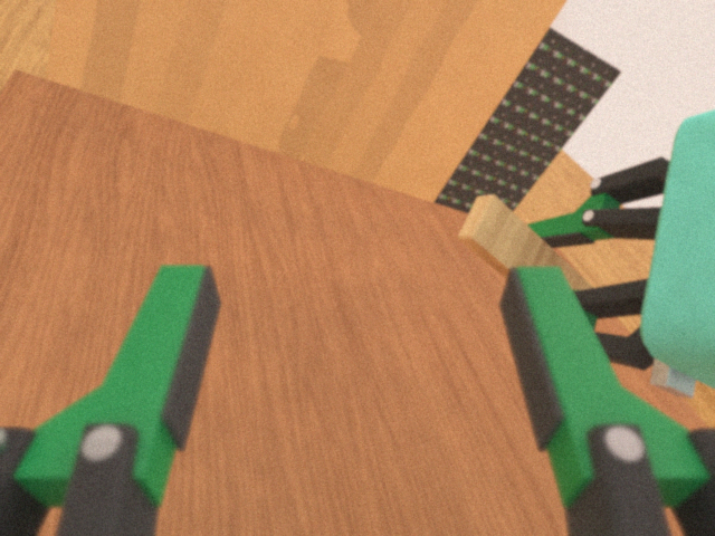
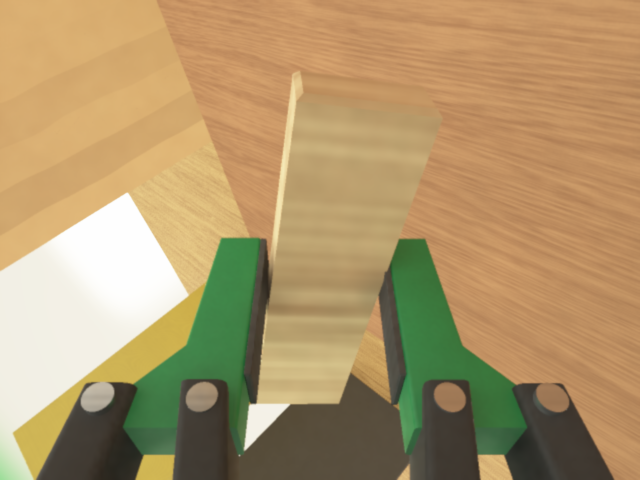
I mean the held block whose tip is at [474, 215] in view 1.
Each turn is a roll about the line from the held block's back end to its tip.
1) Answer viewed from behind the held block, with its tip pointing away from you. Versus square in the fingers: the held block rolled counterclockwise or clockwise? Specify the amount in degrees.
Counterclockwise, 5 degrees
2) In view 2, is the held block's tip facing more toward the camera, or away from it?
Away
